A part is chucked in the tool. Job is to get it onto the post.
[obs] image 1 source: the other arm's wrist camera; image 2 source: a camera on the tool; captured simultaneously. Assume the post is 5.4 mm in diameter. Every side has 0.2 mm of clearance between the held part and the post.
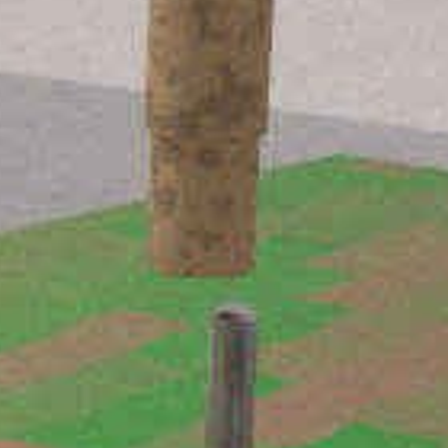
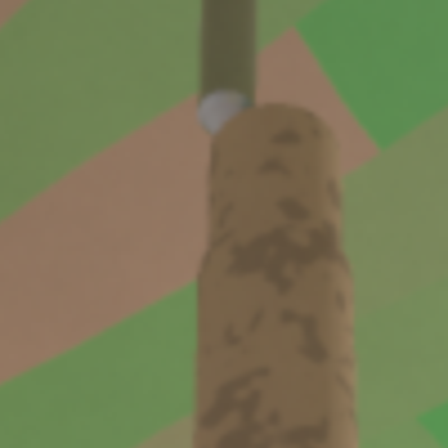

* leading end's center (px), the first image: x=200, y=267
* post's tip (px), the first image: x=234, y=308
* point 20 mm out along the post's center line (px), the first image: x=242, y=131
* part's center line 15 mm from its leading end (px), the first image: x=205, y=132
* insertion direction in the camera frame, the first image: [-0.03, 0.98, 0.20]
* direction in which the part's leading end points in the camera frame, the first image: [-0.03, 0.98, 0.20]
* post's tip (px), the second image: x=226, y=120
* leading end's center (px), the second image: x=275, y=155
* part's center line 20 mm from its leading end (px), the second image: x=275, y=319
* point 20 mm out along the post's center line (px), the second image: x=224, y=279
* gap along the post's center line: 5.0 mm
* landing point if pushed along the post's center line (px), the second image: x=275, y=117
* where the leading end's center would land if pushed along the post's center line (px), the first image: x=198, y=311
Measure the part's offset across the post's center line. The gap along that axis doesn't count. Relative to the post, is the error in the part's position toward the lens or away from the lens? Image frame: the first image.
Toward the lens
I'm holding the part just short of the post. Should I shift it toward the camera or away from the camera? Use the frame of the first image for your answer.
I should shift it away from the camera.
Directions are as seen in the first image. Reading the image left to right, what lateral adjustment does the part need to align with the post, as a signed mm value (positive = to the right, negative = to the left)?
+4.0 mm
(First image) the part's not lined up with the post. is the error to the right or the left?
to the left
